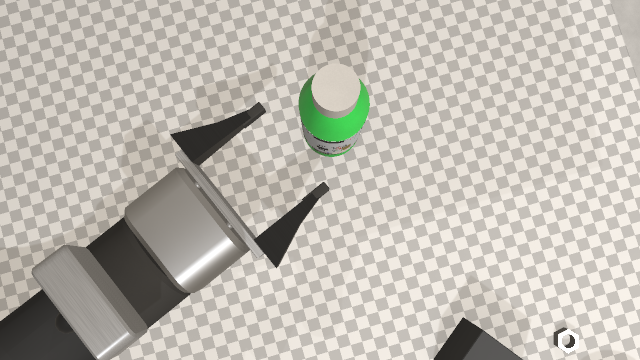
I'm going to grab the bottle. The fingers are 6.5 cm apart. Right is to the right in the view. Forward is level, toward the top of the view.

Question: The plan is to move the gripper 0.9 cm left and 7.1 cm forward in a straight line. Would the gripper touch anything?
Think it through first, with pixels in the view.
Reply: Path of the gripper's tip: (294, 146) to (281, 47)
Height above the table: 6.2 cm to 6.2 cm
After 2.8 cm, a finger hits the bottle at (318, 143).
Answer: Yes
